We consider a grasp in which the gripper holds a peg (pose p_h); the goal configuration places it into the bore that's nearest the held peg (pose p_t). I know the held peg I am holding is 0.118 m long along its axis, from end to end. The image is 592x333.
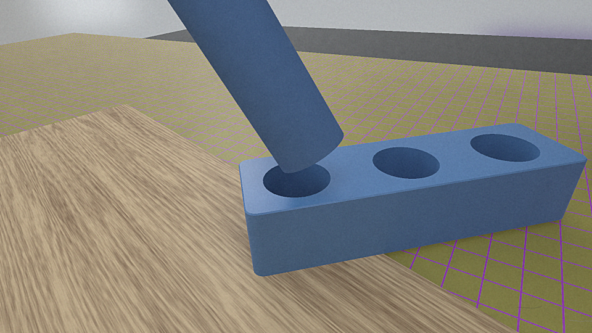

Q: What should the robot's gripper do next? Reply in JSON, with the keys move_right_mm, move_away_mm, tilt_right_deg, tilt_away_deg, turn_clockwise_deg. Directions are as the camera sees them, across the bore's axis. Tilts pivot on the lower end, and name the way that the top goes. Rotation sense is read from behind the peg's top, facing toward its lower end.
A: {"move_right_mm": -7.4, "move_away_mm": 3.7, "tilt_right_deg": 29, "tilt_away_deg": -8, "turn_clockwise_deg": 0}
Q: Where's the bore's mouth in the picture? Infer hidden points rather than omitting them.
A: [296, 178]
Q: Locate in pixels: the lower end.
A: [312, 151]
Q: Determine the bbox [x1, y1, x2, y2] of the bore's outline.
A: [262, 161, 330, 197]
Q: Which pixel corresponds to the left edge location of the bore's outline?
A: [262, 179]
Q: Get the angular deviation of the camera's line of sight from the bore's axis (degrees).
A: 58°
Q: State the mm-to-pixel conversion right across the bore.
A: 2.2
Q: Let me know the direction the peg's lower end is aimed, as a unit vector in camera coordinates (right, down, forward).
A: [0.52, 0.79, 0.32]
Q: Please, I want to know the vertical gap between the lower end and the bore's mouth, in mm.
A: 15.7 mm
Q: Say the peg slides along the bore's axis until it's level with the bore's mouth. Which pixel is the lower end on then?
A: [312, 181]
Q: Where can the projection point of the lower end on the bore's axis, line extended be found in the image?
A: [295, 147]
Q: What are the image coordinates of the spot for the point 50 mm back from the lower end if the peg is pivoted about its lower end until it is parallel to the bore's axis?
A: [308, 27]
